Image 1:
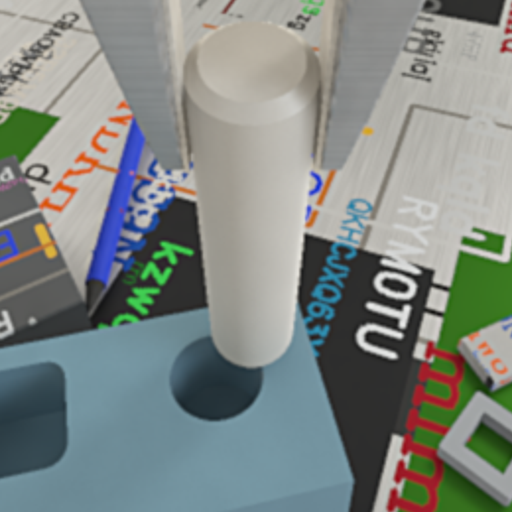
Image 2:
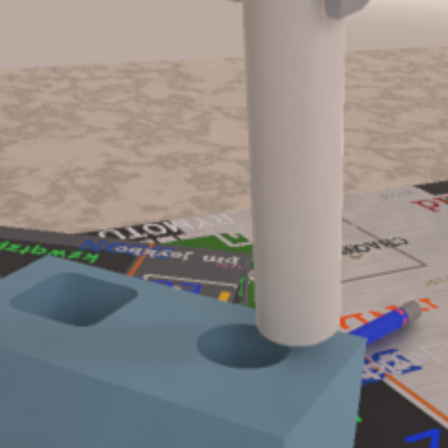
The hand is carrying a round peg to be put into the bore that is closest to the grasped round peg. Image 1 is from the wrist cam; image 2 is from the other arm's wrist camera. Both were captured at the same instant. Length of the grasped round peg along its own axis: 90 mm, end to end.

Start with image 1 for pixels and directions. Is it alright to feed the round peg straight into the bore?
Not yet. Tilt the round peg's top 10.5 degrees away from the camera, pivoting on its tip. Move the round peg 8.5 mm left and 8.4 mm towards the camera. Then guide it straight in.
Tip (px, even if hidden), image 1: (251, 330)
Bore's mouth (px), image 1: (216, 376)
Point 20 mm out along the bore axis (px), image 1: (211, 324)
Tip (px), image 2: (297, 327)
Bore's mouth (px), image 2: (243, 345)
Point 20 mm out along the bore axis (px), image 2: (248, 260)
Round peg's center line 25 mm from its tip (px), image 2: (296, 228)
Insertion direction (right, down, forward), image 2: [-0.05, 0.91, 0.41]
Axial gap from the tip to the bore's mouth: 3.8 mm
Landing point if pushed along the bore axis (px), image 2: (296, 343)
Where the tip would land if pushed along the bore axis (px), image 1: (252, 339)
